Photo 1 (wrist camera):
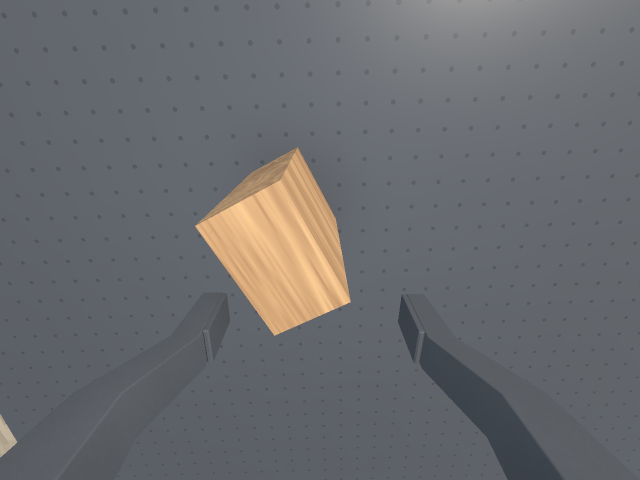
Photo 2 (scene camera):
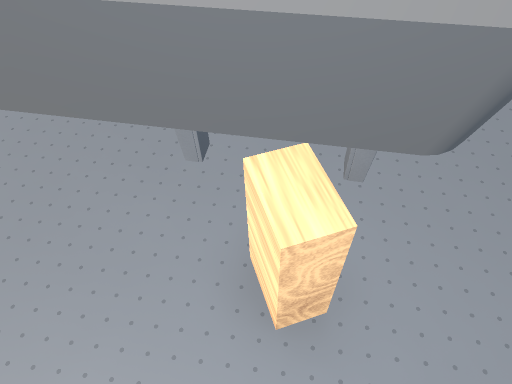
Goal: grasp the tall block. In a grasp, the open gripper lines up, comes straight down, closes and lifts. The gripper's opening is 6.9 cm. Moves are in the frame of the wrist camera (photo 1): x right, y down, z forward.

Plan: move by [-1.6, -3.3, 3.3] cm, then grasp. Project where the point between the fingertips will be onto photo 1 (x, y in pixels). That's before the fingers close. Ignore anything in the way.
[284, 228]

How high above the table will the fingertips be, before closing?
4.5 cm

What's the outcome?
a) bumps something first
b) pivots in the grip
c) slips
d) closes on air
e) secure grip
e
